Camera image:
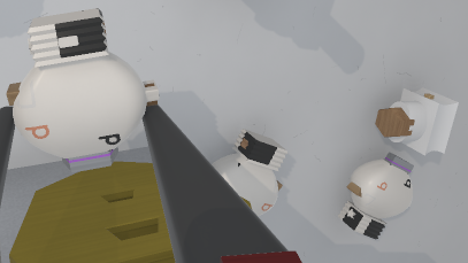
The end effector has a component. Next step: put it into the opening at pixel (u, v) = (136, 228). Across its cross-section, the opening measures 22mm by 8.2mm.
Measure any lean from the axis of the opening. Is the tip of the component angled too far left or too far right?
Too far right
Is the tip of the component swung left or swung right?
It's swung right.
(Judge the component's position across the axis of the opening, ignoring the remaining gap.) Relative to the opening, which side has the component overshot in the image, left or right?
Left
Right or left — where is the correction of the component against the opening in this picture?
Right
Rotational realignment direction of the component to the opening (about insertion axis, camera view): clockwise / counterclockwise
counterclockwise
